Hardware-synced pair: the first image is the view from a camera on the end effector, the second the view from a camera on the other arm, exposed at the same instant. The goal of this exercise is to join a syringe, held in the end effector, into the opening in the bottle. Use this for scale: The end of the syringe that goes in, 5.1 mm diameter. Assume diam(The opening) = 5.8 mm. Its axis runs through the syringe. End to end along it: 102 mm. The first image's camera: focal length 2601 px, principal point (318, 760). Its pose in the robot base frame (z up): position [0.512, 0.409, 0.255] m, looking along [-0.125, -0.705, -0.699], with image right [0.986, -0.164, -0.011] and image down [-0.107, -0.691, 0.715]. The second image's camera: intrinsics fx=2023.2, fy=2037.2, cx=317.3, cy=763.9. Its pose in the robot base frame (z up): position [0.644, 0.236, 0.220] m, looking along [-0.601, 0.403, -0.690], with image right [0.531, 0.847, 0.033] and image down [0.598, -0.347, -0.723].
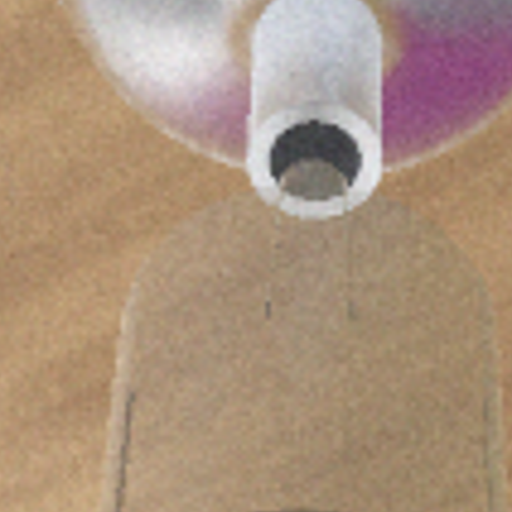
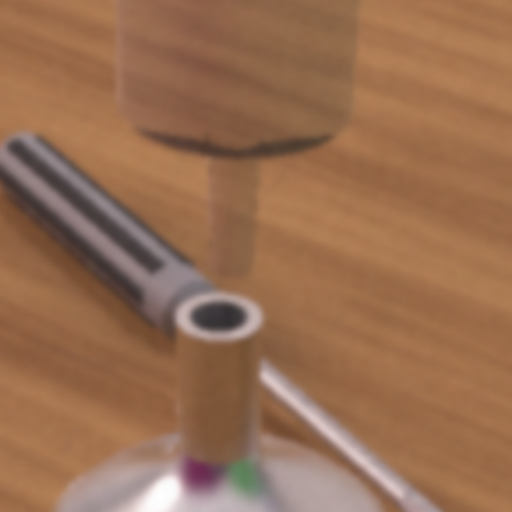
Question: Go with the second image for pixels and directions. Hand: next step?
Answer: Shift the syringe 1.2 mm left. Then guide it straight in.
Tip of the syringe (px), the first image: (313, 189)
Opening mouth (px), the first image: (314, 161)
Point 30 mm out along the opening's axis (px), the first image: (308, 466)
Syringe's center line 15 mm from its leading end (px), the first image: (309, 332)
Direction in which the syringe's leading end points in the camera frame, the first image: [0.01, -0.70, 0.71]
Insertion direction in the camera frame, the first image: [0.01, -0.72, 0.70]
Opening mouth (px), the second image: (219, 316)
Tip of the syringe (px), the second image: (231, 267)
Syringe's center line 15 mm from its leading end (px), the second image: (235, 116)
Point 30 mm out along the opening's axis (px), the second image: (218, 10)
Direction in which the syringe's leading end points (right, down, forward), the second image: [-0.05, 0.73, 0.68]
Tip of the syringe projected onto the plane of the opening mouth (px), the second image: (231, 314)
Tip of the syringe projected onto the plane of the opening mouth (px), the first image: (314, 143)
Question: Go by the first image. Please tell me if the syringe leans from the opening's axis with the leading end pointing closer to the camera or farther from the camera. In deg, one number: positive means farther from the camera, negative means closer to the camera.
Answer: 1
